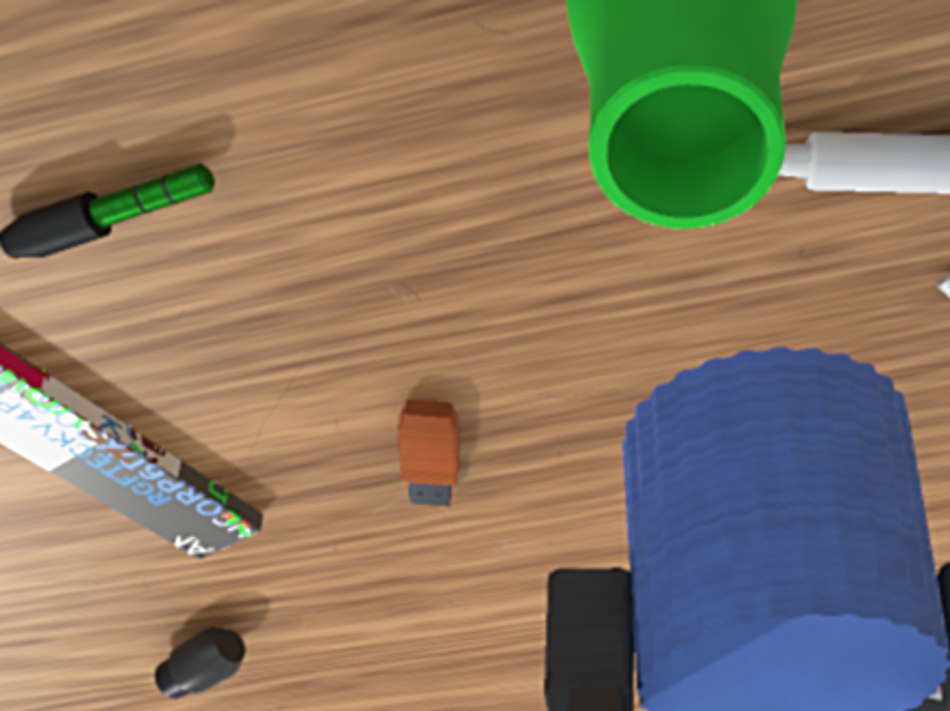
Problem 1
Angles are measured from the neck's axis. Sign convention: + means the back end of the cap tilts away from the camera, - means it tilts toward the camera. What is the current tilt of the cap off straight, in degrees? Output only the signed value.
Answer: +6

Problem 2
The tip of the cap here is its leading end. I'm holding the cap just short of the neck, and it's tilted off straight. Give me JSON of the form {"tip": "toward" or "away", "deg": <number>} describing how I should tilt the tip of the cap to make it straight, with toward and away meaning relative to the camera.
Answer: {"tip": "away", "deg": 6}

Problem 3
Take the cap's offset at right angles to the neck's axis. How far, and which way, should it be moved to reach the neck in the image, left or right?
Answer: 7.8 mm left

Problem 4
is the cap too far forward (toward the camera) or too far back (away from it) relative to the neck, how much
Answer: too far forward, 4.7 mm

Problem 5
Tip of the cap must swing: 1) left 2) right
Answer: 2
